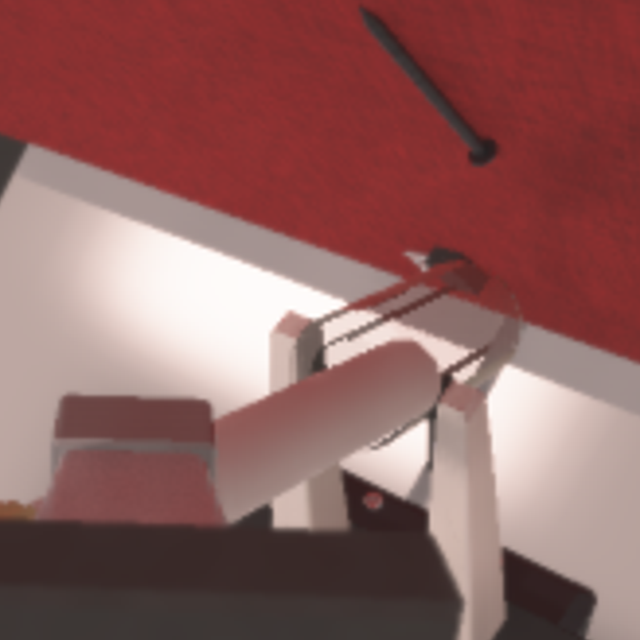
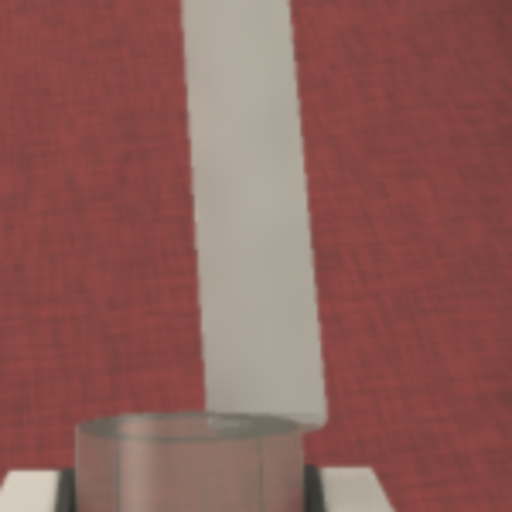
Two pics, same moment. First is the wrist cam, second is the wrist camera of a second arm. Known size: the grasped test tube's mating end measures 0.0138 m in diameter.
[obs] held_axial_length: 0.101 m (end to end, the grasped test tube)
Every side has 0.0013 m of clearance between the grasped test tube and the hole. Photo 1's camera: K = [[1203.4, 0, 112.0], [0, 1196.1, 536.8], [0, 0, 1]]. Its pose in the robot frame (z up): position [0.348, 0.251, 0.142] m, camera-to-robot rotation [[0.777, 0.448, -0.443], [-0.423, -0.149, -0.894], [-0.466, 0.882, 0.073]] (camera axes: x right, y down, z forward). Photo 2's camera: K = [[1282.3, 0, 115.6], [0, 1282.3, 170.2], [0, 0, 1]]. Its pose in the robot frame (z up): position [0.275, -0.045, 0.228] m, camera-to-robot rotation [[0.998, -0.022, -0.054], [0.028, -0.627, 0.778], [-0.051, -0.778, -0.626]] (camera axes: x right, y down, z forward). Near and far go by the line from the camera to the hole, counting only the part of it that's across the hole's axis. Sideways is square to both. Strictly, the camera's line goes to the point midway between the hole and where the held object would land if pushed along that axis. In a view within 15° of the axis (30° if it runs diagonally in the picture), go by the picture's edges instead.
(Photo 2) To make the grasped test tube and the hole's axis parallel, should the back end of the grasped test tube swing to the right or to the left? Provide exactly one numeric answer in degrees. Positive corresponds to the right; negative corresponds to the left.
+2
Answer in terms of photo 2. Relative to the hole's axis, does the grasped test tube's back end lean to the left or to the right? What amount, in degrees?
2° left
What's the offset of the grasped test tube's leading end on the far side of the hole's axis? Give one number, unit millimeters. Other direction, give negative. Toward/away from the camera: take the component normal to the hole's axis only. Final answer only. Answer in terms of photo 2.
+5
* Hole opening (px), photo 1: (351, 382)
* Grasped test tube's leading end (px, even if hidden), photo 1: (406, 377)
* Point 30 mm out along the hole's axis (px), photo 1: (262, 430)
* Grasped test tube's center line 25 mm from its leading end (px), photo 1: (331, 415)
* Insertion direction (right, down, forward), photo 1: [0.61, -0.35, 0.72]
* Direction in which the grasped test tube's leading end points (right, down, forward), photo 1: [0.63, -0.33, 0.70]
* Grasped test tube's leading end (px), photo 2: (267, 429)
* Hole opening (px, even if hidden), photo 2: (187, 428)
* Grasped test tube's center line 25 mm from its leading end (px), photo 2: (252, 223)
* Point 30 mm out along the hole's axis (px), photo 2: (182, 176)
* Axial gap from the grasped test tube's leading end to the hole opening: 0 mm
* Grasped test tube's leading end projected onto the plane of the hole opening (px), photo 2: (267, 433)
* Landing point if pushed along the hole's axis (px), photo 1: (407, 376)
